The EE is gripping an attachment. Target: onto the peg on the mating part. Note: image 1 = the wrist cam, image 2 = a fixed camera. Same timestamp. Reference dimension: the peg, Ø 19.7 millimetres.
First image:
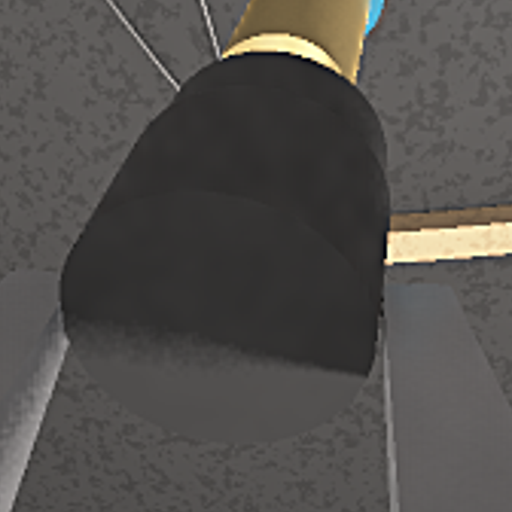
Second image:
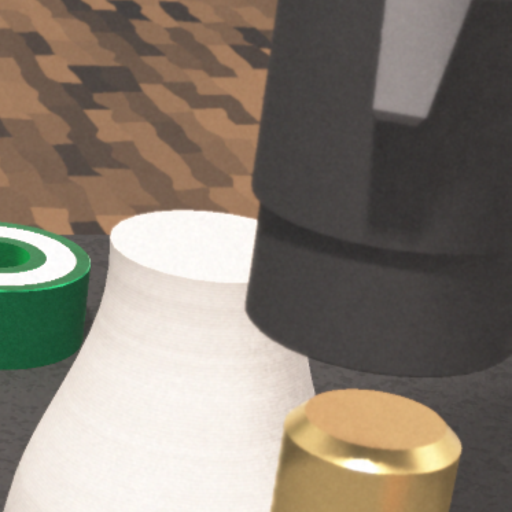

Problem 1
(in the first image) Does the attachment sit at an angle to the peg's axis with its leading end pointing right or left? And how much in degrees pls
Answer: 0.0°
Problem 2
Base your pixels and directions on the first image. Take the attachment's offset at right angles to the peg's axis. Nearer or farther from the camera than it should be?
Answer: farther
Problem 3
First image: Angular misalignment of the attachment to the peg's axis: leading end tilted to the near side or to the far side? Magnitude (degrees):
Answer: 0.0°
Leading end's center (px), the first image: [273, 152]
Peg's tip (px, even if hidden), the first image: [276, 104]
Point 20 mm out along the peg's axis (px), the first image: [253, 170]
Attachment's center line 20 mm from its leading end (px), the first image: [247, 229]
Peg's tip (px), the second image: [375, 418]
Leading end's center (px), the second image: [378, 323]
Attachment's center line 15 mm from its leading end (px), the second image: [401, 193]
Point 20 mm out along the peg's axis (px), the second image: [405, 252]
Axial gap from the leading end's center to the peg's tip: 11.9 mm
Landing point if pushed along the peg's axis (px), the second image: [361, 421]
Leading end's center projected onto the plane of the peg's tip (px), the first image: [286, 114]
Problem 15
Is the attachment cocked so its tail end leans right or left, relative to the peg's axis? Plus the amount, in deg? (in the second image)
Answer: 0.0°
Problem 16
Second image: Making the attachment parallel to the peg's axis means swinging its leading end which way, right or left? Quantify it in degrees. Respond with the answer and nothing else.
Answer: 0.0°
